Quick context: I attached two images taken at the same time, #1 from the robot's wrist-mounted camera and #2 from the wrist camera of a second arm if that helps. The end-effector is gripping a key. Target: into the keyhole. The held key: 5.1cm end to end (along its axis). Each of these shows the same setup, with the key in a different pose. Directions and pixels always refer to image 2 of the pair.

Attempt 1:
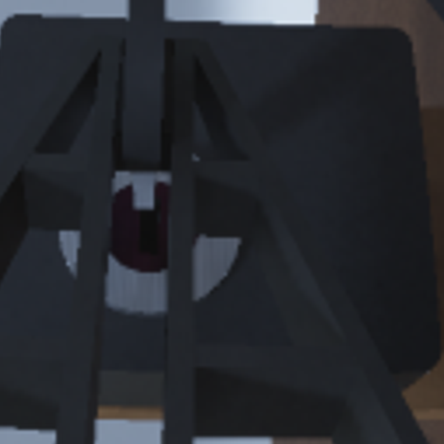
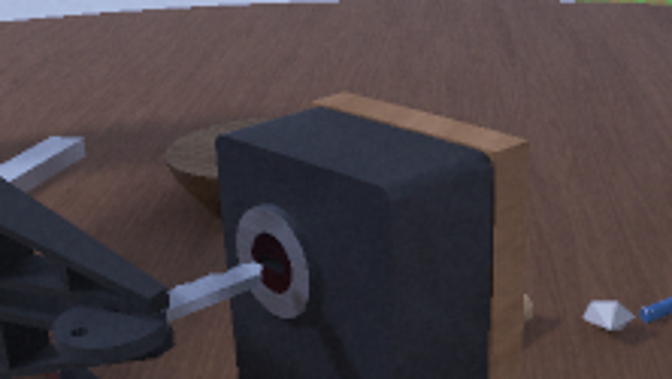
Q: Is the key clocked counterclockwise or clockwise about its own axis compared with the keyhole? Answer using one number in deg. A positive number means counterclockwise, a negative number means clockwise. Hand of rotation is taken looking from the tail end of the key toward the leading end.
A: 0.0

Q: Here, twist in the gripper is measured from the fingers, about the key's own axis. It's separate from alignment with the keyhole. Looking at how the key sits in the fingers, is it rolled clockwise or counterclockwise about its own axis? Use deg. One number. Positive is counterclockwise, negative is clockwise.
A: 0.0
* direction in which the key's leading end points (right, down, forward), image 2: [0.73, -0.37, 0.57]

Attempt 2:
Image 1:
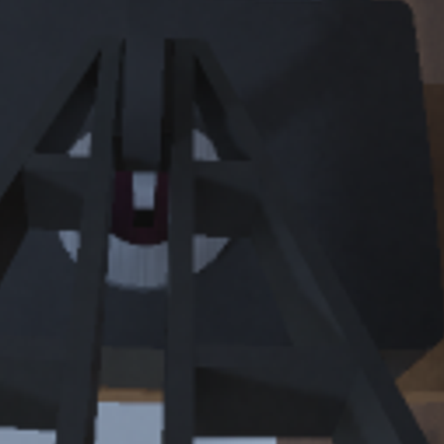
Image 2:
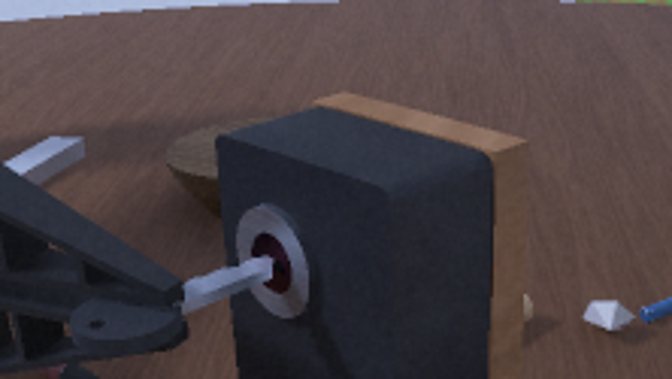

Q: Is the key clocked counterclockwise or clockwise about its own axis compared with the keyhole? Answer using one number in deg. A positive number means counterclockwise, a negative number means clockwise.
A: 0.0

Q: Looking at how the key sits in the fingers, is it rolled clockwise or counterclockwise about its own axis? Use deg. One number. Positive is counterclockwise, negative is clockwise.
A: 0.0
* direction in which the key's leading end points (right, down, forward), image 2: [0.73, -0.37, 0.57]

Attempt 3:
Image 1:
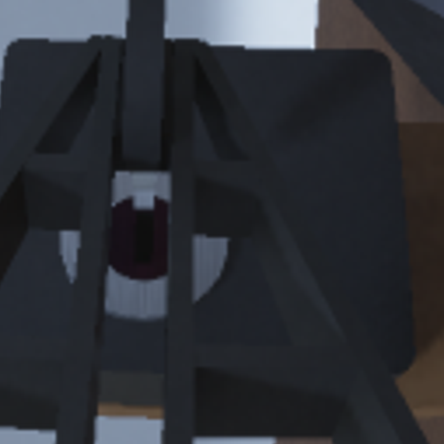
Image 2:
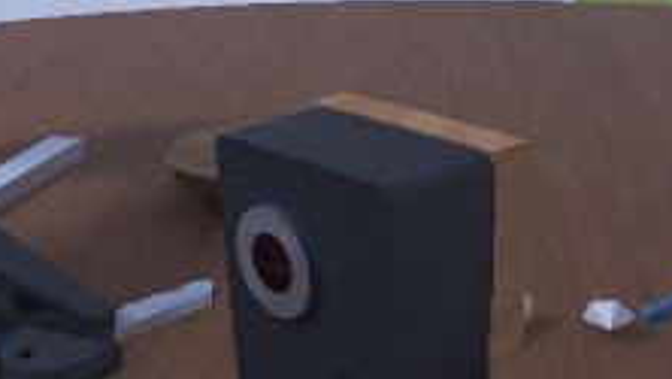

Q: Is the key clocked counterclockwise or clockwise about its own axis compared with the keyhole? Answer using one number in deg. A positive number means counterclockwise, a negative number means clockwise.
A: 0.0

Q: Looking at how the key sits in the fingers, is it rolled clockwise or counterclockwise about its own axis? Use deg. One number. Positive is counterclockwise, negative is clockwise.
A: 0.0
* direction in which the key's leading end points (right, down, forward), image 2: [0.73, -0.37, 0.57]

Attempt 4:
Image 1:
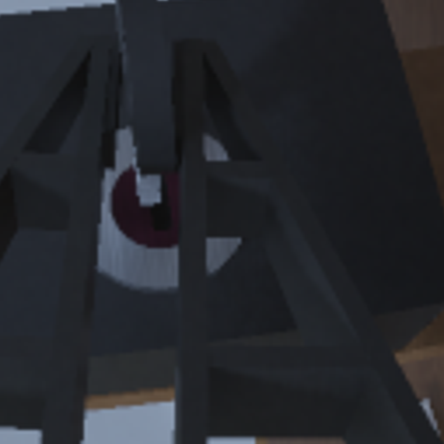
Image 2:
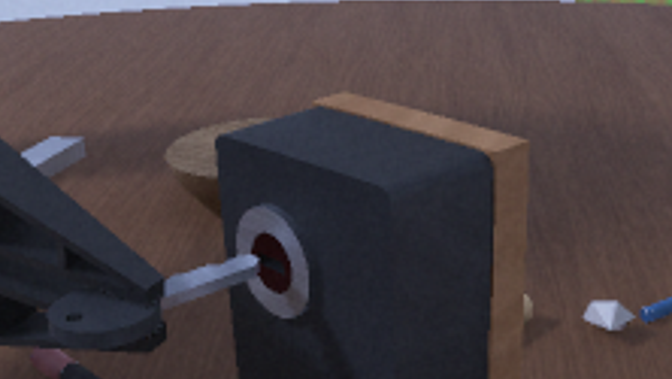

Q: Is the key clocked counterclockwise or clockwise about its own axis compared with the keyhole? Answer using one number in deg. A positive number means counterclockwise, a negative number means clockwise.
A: 0.5

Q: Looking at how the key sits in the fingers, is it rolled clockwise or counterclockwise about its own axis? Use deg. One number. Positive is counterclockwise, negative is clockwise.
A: 10.1
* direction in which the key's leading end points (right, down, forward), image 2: [0.75, -0.34, 0.57]

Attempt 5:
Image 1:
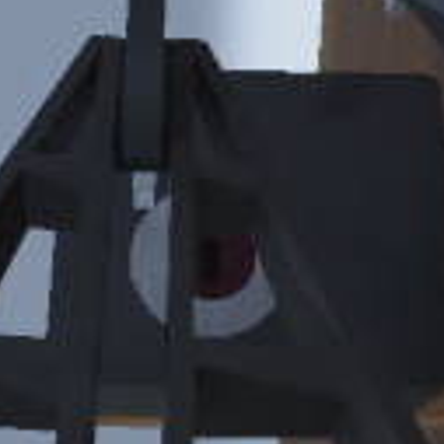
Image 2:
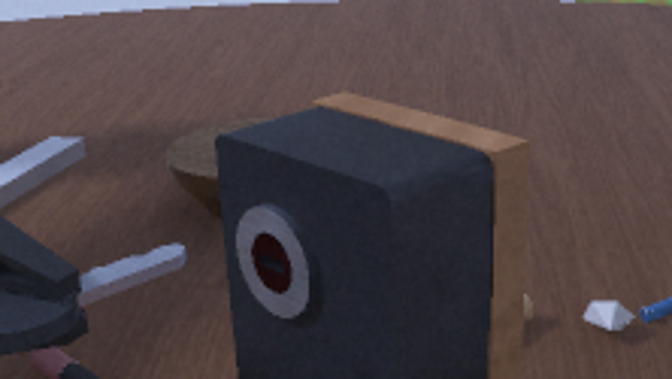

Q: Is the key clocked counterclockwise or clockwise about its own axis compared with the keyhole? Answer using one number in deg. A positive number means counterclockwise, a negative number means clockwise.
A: 0.0

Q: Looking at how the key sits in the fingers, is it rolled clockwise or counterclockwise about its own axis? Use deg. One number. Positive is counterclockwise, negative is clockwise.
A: 0.0
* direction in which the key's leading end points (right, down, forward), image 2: [0.73, -0.37, 0.57]
